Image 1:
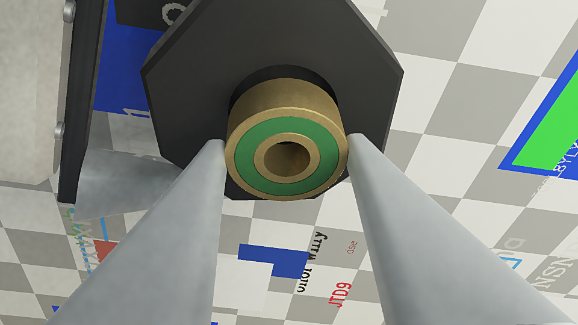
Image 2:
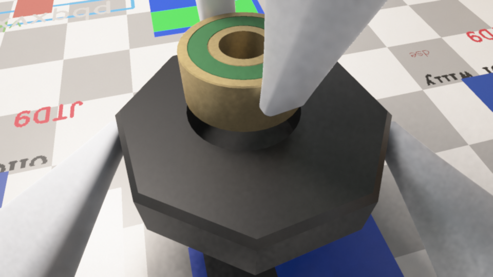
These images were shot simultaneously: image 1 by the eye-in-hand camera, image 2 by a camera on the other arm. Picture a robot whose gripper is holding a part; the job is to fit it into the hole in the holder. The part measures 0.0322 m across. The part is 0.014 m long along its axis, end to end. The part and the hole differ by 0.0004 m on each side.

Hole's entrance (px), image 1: (283, 114)
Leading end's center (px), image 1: (284, 128)
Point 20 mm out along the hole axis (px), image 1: (286, 158)
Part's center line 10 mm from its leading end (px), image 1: (286, 150)
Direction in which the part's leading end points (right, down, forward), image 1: [-0.05, -0.65, 0.75]
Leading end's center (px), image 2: (243, 88)
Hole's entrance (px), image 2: (243, 106)
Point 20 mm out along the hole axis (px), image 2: (243, 46)
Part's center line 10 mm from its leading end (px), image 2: (243, 57)
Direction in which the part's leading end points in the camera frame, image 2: [0.00, 0.67, 0.75]
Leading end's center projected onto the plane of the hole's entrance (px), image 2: (243, 106)
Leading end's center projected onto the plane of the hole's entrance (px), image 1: (283, 114)
